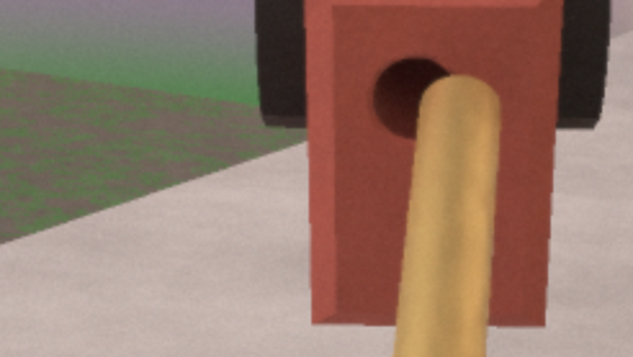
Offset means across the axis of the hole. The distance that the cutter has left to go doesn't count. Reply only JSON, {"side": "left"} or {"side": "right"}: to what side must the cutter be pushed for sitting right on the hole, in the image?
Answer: {"side": "left"}
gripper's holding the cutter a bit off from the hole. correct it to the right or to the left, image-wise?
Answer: to the left
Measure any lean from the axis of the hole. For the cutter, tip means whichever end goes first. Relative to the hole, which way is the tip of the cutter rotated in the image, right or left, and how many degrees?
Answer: Right, 4 degrees
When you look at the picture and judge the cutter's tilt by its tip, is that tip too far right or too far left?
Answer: The tip is too far right.
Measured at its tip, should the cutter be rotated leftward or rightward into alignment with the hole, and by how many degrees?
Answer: Leftward, 4°
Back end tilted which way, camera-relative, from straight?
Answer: Away from the camera.
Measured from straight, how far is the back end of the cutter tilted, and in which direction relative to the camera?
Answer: 17°, away from the camera
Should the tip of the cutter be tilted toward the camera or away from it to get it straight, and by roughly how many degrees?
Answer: Away from the camera, 17°
